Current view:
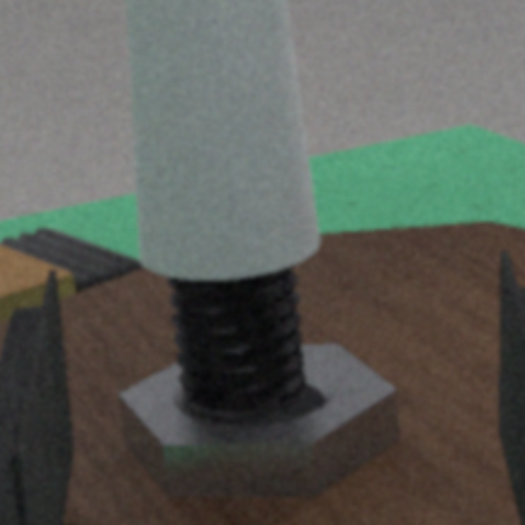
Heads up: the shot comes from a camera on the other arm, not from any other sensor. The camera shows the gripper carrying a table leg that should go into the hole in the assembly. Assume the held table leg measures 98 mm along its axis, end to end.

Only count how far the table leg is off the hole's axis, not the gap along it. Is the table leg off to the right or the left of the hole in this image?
The left
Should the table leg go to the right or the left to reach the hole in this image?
The right
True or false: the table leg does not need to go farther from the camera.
False
